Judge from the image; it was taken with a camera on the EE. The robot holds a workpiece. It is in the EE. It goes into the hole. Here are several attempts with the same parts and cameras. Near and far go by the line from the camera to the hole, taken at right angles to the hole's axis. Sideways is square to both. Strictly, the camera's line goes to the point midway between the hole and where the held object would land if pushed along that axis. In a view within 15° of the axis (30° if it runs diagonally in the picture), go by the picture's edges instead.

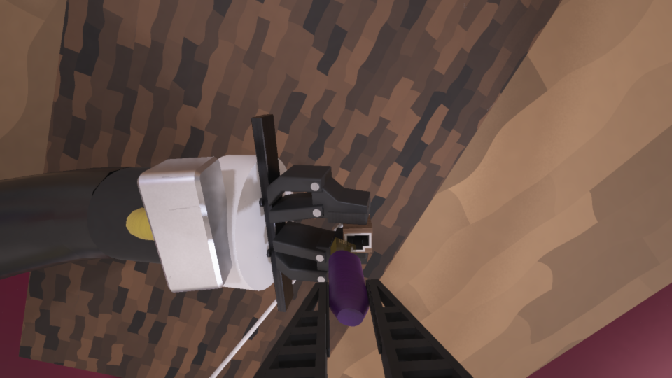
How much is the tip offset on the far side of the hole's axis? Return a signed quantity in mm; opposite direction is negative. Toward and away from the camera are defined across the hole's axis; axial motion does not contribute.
2.3

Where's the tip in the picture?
(342, 245)

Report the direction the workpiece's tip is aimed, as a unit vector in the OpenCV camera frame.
[-0.03, -0.33, 0.94]

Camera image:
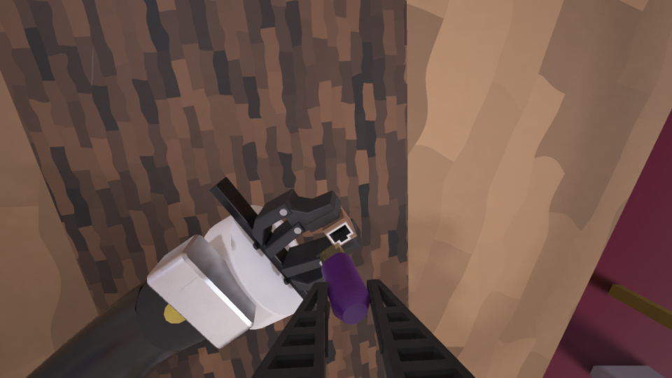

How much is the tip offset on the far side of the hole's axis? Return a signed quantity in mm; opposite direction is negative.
-1.6

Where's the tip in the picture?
(331, 251)

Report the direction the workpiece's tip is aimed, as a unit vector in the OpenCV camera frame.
[-0.19, -0.24, 0.95]

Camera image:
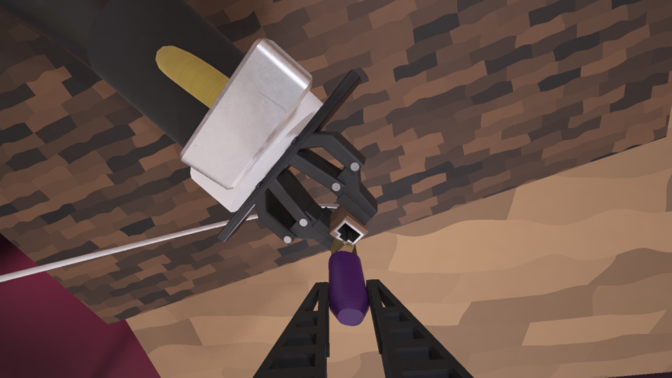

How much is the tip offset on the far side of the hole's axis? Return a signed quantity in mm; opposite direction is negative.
3.8

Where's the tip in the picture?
(342, 245)

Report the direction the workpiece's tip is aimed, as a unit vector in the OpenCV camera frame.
[-0.03, -0.33, 0.94]

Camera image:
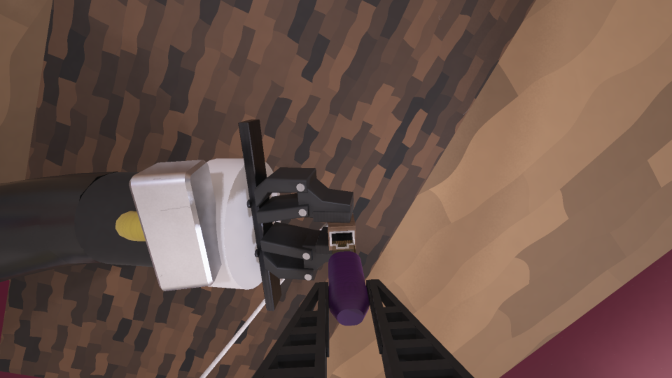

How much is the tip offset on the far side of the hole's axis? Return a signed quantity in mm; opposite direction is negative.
0.0

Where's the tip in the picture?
(342, 245)

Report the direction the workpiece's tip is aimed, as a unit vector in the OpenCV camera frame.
[-0.03, -0.33, 0.94]

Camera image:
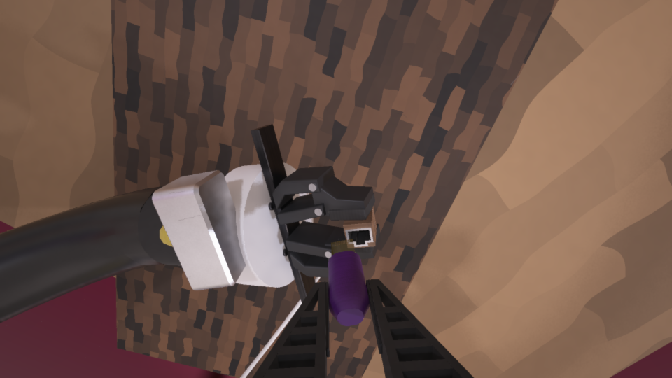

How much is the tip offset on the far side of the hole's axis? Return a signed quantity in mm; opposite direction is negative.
4.6

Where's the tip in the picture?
(342, 245)

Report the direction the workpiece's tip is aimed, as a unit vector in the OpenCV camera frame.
[-0.03, -0.33, 0.94]

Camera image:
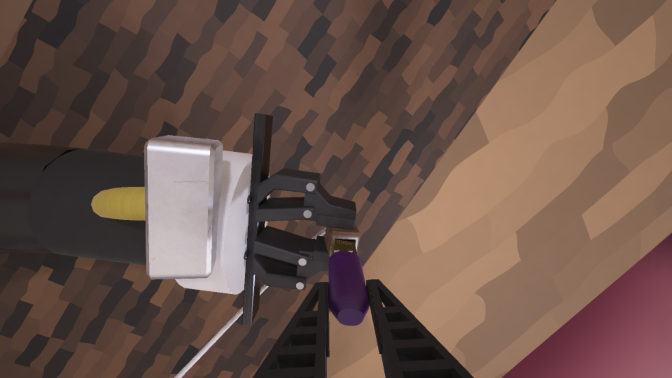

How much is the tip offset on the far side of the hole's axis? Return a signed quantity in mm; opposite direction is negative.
-1.6

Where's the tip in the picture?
(342, 245)

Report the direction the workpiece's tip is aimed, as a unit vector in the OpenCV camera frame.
[-0.03, -0.33, 0.94]

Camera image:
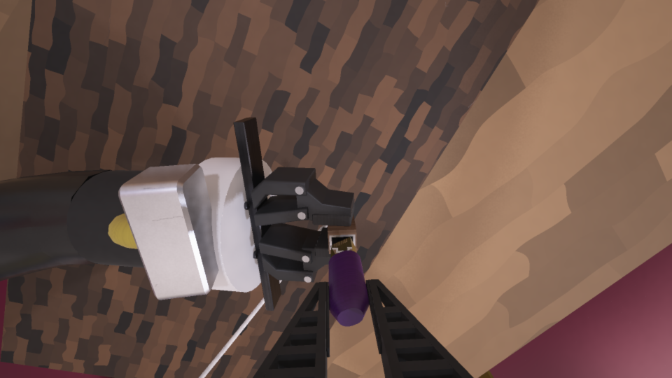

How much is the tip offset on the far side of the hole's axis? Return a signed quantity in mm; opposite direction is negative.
0.0

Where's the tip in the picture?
(342, 245)

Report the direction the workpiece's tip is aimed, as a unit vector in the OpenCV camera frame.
[-0.03, -0.33, 0.94]

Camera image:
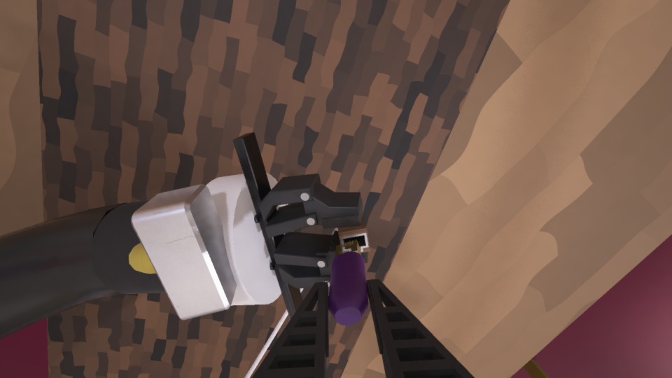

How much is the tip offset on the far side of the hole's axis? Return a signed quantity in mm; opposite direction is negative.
0.5

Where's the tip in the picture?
(348, 247)

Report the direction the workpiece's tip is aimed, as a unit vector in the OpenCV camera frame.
[0.04, -0.30, 0.95]
